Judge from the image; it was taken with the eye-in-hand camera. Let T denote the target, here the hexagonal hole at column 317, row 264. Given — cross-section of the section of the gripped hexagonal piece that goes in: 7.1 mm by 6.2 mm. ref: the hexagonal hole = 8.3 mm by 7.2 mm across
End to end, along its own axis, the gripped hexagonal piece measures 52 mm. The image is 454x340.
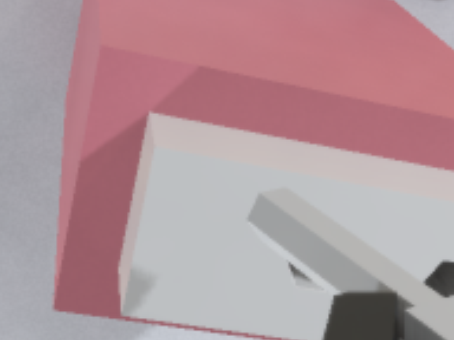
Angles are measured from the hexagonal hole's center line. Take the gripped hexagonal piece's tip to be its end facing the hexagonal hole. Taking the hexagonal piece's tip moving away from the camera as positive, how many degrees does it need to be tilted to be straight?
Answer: 12°
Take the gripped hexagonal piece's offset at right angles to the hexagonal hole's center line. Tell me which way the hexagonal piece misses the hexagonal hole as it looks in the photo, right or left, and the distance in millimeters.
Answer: Left, 2.7 millimeters
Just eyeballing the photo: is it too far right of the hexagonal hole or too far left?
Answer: It's too far left.
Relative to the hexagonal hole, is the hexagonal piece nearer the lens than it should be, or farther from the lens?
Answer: Nearer
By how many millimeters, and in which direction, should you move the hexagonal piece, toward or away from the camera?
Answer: 13.4 mm away from the camera
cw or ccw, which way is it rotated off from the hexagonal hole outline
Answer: ccw
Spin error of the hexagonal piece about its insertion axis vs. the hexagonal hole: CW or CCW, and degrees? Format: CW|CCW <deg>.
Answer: CCW 15
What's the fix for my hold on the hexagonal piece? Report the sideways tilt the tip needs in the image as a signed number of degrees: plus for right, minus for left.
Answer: 18°
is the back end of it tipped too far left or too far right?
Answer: right
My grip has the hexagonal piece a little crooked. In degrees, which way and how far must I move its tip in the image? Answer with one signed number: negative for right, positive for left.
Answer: -18°
